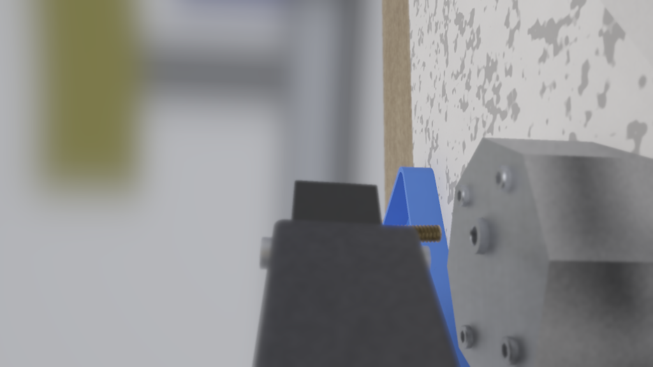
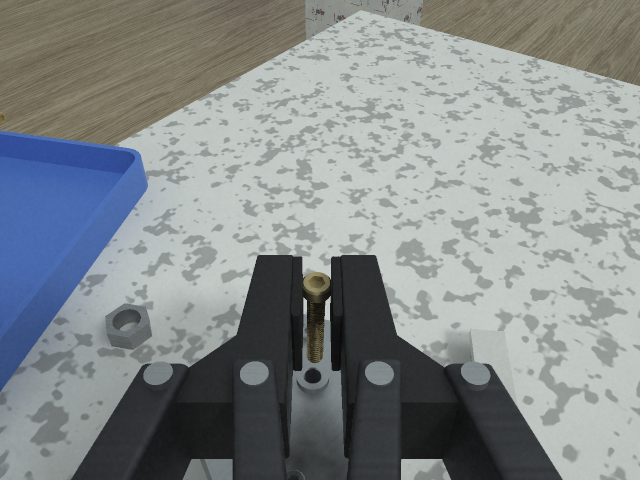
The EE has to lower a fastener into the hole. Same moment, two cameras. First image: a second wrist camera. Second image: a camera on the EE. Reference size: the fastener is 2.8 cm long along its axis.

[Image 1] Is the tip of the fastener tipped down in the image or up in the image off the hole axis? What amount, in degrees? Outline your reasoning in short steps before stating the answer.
Tip at (439, 233)
10 mm back along its center line: (394, 234)
If it were straight, that would be at (394, 232)
The difference has a component of 1.8 px down in the image
At about 4.6 px/mm, that's 1.8 / 4.6 = 0.4 mm
Its rear end leans asin(0.4 / 10) = 2° that way, so its tip points up in the image
Answer: up, 2°

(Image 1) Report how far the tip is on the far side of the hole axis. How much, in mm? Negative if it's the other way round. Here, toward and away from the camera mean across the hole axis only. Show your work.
Image 1: tip at (439, 233), hole at (473, 235)
Image 2: tip at (314, 356), hole at (312, 375)
Let g be the gap along the axis, d the offset away from image 1's camera, and s the offset downward in image 1
s ≈ -0.3 mm
In image 1 it looks 7.3 mm out along the axis: 0.94 g + 0.34 d = 7.3
In image 2 it looks 0.5 mm across the axis (right is positive): -0.71 d - 0.71 s = 0.5
Solving: g = 7.9 mm, d = -0.4 mm
Answer: -0.4

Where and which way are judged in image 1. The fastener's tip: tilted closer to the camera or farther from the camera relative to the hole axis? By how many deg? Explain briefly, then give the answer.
Tip at (439, 233)
10 mm back along its center line: (394, 234)
If it were straight, that would be at (394, 232)
The difference has a component of 0.5 px closer to the camera
At about 0.96 px/mm, that's 0.5 / 0.96 = 0.5 mm
Its rear end leans asin(0.5 / 10) = 3° that way, so its tip points farther from the camera
Answer: farther, 3°

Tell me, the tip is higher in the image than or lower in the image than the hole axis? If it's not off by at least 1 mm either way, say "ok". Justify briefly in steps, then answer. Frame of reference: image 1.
Tip at (439, 233), hole at (473, 235)
Gap along the axis ≈ 7.9 mm
Pushed straight in, it lands at (474, 234)
Its miss has a component of 1.5 px up in the image
Scale that way ≈ 4.53 px/mm
Offset = 1.5 / 4.53 = 0.3 mm
Answer: ok
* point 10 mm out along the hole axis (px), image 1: (429, 234)
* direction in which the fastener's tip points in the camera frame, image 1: [0.99, 0.00, 0.15]
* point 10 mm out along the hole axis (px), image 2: (312, 351)
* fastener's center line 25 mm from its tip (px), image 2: (316, 291)
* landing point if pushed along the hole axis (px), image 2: (314, 375)

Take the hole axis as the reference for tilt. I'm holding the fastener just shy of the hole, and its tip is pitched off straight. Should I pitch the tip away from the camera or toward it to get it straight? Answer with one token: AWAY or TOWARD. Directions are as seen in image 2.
TOWARD
